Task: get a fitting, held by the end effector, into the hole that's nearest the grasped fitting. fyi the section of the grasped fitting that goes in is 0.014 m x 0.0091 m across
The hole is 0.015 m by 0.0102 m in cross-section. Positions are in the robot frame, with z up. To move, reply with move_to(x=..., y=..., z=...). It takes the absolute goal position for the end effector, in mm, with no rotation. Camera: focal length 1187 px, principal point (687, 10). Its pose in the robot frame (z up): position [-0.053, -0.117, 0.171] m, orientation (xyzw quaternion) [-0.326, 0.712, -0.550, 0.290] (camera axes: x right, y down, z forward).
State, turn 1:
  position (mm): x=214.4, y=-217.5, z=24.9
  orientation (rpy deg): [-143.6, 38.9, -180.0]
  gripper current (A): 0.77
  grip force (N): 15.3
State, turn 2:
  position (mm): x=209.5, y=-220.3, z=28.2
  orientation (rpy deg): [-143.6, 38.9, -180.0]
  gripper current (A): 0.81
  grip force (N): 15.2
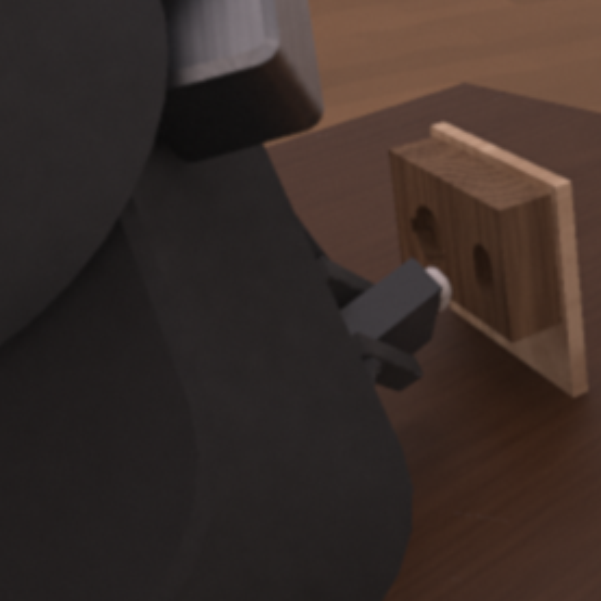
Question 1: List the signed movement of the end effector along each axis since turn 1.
x=-4.9, y=-2.8, z=3.3
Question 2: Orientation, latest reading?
[-143.6, 38.9, -180.0]
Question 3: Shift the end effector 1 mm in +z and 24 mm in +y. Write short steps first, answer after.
Now at x=209.5, y=-220.3, z=28.2
Move by x=0.0, y=24.0, z=1.0
x: 209.5 + 0.0 = 209.5
y: -220.3 + 24.0 = -196.3
z: 28.2 + 1.0 = 29.2
=> move_to(x=209.5, y=-196.3, z=29.2)
